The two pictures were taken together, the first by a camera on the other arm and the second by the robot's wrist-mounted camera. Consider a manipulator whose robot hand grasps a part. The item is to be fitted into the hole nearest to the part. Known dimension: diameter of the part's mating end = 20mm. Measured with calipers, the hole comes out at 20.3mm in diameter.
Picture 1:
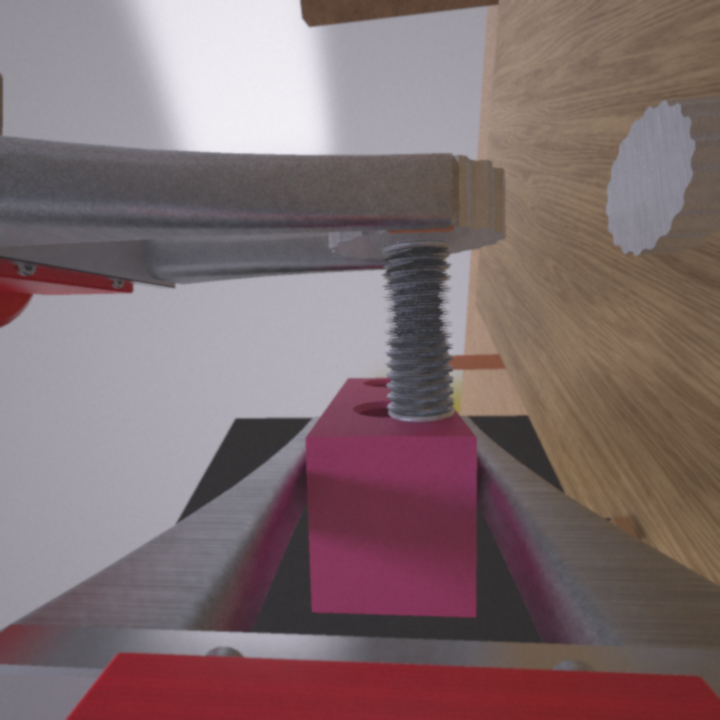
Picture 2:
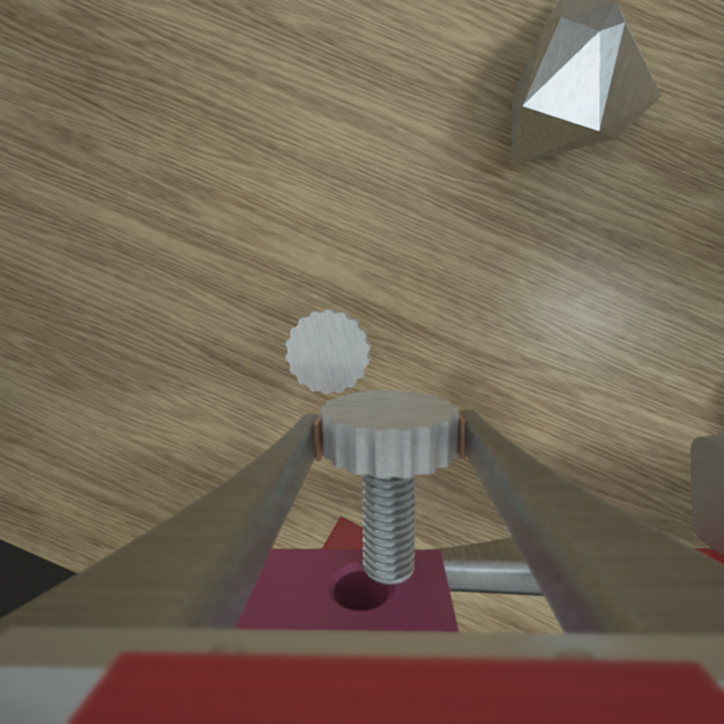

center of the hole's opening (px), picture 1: (389, 408)
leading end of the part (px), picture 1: (420, 414)
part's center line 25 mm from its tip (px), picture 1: (418, 329)
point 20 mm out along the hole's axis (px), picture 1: (388, 346)
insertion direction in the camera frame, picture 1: [0.02, 1.00, 0.10]
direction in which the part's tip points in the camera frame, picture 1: [0.05, 0.99, 0.12]
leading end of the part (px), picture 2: (388, 566)
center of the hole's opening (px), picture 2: (361, 584)
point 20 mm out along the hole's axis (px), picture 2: (359, 533)
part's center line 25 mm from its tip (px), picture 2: (388, 506)
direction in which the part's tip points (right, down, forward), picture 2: [0.01, 0.98, 0.18]
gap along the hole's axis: 0.5 mm
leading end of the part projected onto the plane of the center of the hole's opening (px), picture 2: (388, 567)
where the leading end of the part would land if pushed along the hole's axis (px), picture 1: (420, 415)

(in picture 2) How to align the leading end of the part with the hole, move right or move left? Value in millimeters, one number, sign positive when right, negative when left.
-10.3

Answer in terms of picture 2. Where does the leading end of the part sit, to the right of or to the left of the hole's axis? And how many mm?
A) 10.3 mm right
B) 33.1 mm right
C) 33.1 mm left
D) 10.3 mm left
A

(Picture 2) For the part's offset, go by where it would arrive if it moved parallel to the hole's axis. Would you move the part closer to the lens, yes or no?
Yes

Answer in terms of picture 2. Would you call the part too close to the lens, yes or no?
No

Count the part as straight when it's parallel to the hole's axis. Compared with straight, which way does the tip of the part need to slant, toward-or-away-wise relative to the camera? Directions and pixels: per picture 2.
Toward the camera

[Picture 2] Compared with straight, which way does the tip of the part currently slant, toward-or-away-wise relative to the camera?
Away from the camera

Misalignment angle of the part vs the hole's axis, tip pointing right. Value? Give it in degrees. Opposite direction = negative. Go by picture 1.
1
